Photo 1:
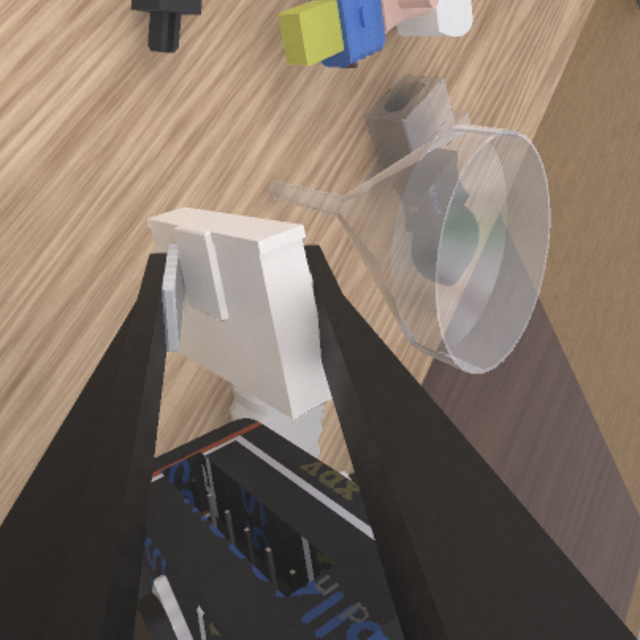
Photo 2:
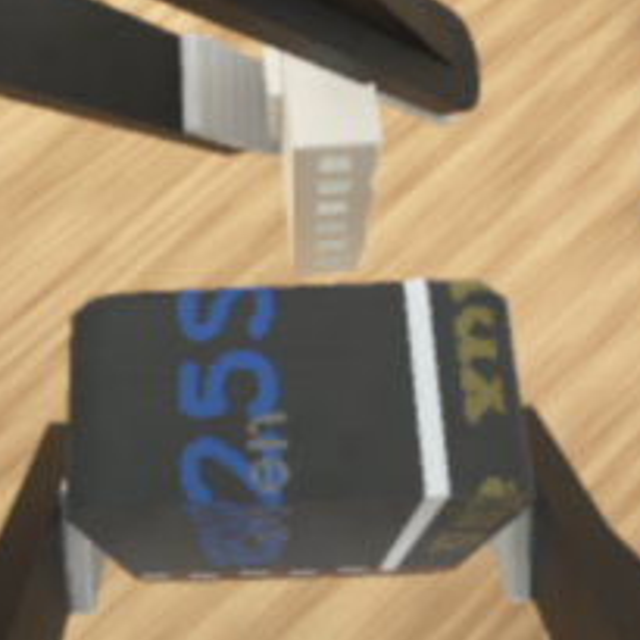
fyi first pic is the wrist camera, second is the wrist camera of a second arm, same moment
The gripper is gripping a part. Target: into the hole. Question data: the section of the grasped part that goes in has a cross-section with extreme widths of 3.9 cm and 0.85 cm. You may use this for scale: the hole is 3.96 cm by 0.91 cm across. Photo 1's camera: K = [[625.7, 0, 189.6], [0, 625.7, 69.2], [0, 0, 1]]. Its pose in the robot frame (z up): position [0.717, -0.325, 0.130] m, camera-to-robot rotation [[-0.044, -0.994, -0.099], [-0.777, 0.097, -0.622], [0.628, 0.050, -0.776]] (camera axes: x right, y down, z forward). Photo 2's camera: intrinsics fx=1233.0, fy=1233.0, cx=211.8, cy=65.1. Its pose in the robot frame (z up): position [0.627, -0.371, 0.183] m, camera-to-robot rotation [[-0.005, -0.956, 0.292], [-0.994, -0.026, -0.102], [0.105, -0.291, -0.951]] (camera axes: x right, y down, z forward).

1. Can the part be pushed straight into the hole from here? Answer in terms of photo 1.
No. Tilt the part's rear end 2 degrees right, pivoting on its leading end. Move the part 6 mm left and 8 mm closer to the camera. Then push it straight in.
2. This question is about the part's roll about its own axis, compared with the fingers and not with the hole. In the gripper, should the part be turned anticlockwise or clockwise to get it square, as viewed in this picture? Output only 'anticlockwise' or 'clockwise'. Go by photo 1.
clockwise
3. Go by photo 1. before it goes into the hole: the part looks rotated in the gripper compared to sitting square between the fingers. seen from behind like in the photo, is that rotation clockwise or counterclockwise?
counterclockwise
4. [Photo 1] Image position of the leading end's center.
[245, 371]
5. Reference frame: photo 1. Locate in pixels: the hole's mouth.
[235, 511]
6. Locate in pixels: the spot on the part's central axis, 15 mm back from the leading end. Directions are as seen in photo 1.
[228, 290]
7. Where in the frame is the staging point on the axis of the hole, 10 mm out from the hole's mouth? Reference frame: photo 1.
[225, 450]
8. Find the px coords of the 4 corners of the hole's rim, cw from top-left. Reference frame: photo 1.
[159, 471], [200, 451], [335, 564], [286, 597]
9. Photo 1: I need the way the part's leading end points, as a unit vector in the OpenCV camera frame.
[0.20, 0.98, -0.03]
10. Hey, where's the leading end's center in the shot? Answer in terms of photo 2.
[332, 217]
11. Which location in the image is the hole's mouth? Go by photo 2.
[257, 382]
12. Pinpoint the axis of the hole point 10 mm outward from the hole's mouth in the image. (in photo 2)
[253, 285]
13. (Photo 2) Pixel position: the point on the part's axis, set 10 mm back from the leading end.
[322, 135]
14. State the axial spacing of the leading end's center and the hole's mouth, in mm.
19
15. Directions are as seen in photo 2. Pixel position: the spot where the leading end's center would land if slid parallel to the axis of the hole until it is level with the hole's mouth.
[344, 389]
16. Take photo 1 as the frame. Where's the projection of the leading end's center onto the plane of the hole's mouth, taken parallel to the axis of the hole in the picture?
[262, 476]
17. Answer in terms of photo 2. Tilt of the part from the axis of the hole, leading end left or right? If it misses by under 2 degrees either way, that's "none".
right
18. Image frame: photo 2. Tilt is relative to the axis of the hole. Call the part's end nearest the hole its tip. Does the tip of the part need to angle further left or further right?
Further left
